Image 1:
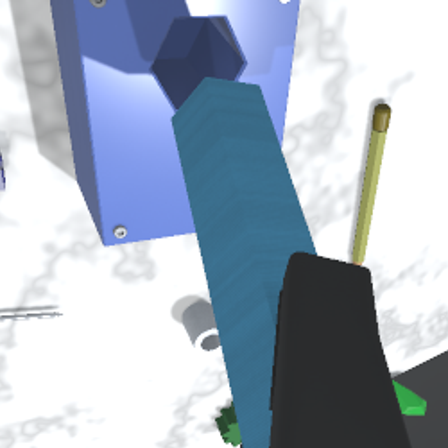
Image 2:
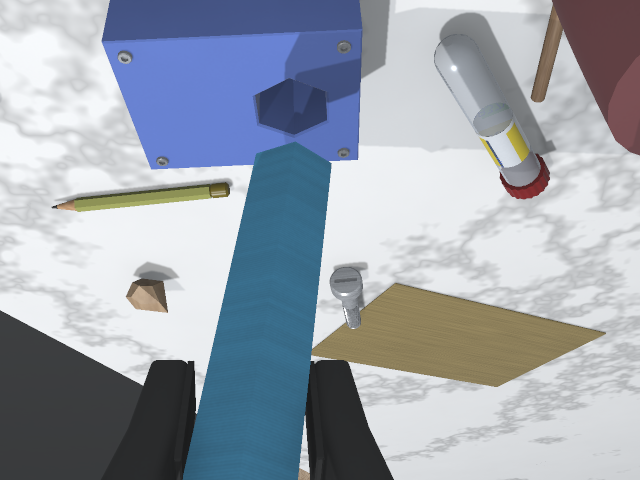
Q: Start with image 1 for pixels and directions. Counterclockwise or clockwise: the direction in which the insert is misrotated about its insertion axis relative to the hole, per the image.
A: clockwise

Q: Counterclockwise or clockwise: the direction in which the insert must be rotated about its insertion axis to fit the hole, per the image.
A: counterclockwise

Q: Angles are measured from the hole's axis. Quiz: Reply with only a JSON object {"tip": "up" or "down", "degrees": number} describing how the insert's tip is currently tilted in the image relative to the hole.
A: {"tip": "up", "degrees": 5}

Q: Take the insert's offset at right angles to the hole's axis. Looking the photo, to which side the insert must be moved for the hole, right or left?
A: Right

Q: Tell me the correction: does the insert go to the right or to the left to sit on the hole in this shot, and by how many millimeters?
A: To the right, 5 millimeters

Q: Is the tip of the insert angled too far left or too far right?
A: Too far right

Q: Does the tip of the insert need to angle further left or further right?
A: Further left

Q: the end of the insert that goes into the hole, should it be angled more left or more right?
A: left
